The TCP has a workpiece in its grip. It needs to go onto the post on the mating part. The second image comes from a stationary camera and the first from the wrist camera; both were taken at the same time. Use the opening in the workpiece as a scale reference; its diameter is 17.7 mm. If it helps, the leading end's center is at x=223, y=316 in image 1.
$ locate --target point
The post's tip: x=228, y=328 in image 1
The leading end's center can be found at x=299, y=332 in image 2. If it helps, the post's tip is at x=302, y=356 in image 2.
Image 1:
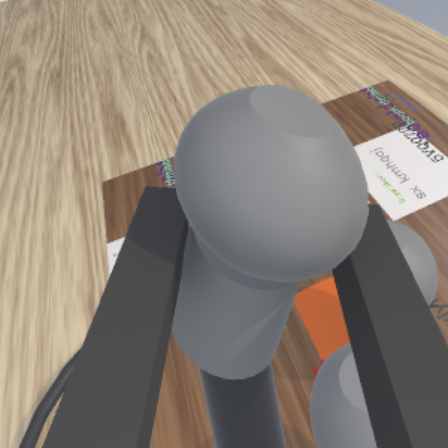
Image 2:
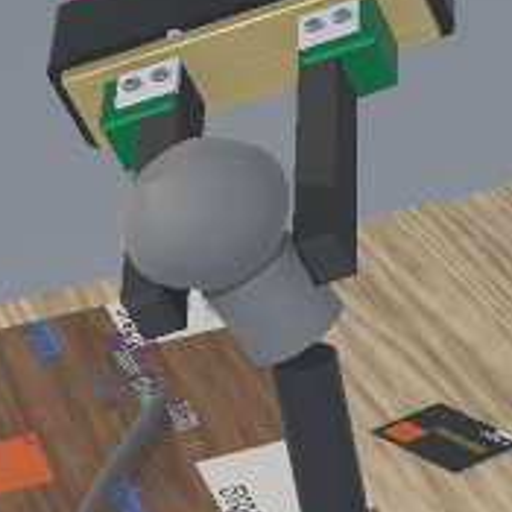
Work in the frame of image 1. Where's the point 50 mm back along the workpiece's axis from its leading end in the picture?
x=288, y=119

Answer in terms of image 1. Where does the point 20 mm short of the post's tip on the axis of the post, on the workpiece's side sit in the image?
x=214, y=255

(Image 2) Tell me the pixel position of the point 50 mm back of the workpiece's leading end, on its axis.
x=173, y=170

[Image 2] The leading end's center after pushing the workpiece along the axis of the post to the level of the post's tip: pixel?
x=304, y=353

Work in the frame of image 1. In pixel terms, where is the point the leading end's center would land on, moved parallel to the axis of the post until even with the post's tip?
x=227, y=336

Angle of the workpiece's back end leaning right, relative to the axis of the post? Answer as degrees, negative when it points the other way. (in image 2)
-25

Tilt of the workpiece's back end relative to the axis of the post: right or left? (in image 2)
Left

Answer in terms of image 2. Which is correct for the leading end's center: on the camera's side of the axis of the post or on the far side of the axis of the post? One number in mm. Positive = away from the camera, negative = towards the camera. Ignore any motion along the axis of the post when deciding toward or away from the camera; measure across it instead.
1.7

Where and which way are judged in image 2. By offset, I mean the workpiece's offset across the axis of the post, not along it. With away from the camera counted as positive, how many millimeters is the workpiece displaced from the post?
1.7 mm
